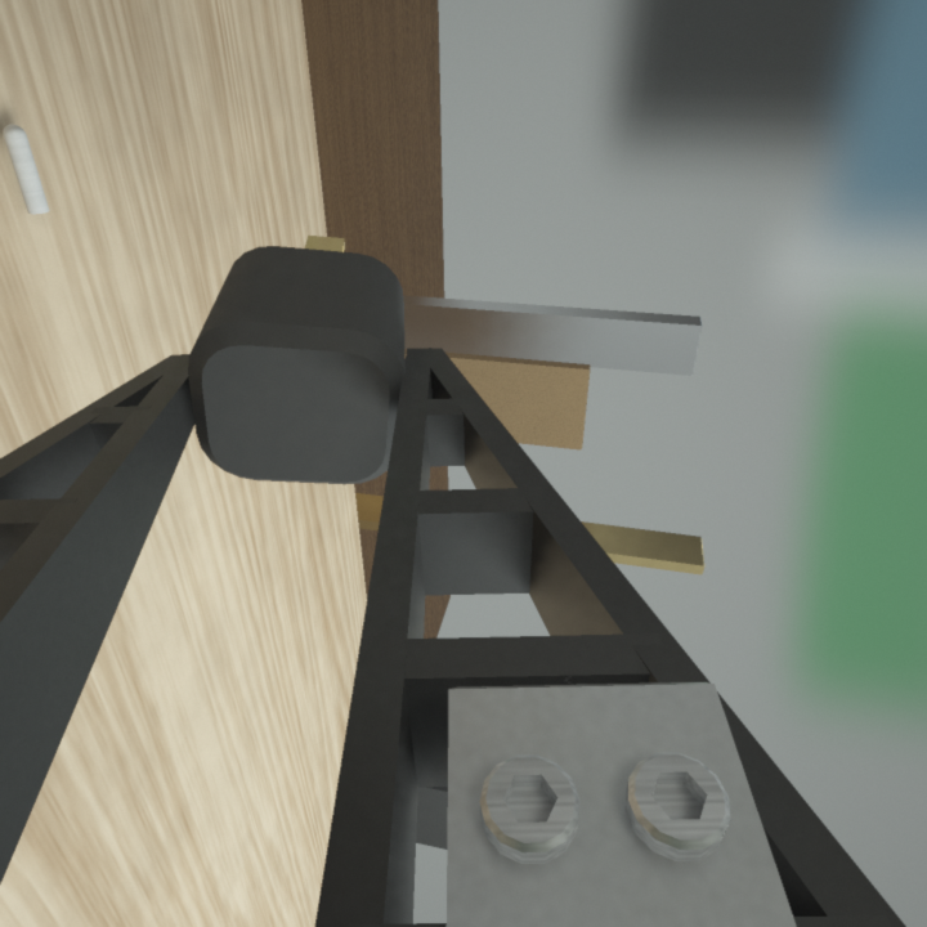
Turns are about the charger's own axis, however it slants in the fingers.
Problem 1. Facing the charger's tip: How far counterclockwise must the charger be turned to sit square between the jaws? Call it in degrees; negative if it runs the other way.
-8
